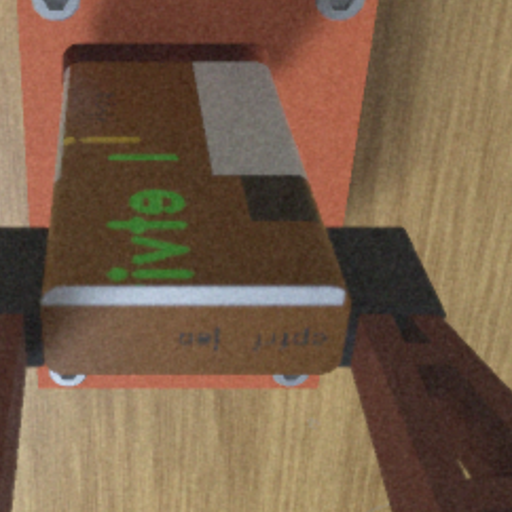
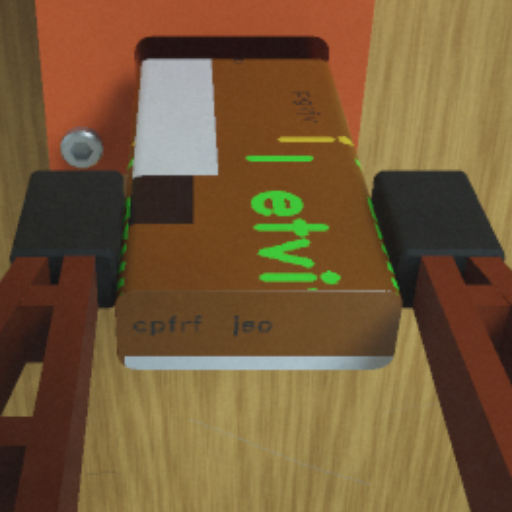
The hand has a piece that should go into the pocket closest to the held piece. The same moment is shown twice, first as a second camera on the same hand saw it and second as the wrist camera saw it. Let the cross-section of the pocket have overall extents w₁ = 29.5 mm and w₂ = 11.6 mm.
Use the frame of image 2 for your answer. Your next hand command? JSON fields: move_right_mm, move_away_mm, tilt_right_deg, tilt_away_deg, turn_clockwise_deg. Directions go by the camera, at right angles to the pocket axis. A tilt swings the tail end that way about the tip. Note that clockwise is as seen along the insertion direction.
{"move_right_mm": 0.1, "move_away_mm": -0.2, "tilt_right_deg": 0, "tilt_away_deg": 0, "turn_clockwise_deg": 0}
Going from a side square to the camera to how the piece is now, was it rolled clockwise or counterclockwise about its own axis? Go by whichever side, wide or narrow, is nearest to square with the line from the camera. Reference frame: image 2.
clockwise
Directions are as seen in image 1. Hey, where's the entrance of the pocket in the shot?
(164, 81)
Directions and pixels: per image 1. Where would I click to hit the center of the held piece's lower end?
(166, 97)
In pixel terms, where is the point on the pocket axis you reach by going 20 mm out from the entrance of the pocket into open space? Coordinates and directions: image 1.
(171, 142)
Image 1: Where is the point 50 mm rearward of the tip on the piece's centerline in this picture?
(191, 309)
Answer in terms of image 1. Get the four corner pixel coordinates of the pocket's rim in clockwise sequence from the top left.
(61, 43), (269, 43), (262, 117), (63, 117)
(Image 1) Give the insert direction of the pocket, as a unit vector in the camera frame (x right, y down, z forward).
[0.00, -0.55, 0.83]
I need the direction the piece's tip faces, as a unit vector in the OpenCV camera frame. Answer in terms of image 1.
[0.00, -0.56, 0.83]
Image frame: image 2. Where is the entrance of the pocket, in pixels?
(231, 71)
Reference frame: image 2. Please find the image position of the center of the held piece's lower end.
(232, 91)
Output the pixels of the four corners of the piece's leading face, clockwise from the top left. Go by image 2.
(136, 59), (331, 59), (325, 122), (138, 122)
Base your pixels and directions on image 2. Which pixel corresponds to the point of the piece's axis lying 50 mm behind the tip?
(254, 308)
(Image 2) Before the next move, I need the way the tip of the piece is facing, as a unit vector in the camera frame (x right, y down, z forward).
[0.00, -0.55, 0.83]
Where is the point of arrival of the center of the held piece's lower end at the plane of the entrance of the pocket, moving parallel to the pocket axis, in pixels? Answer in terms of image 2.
(231, 73)
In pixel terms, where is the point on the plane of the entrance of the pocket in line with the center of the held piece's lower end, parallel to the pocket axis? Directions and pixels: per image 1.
(164, 79)
